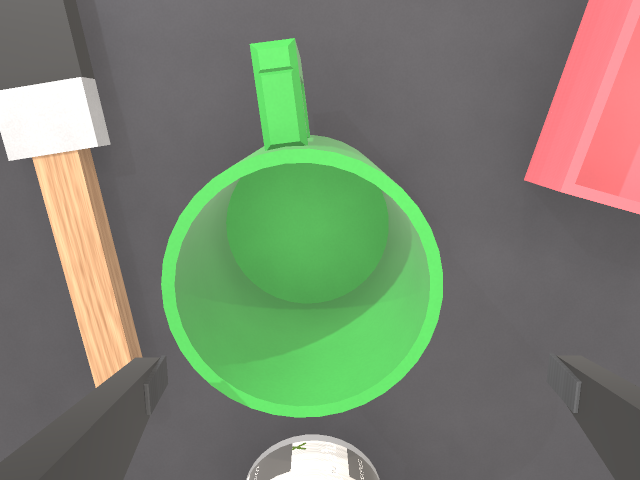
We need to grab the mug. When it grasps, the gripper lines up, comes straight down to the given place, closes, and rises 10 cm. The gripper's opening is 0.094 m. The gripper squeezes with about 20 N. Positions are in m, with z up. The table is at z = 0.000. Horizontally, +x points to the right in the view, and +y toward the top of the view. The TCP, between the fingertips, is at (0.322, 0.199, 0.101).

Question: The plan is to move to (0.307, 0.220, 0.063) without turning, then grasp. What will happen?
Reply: It's held firmly, and lifts cleanly.

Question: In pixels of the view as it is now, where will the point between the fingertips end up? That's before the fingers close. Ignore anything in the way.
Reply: (300, 246)
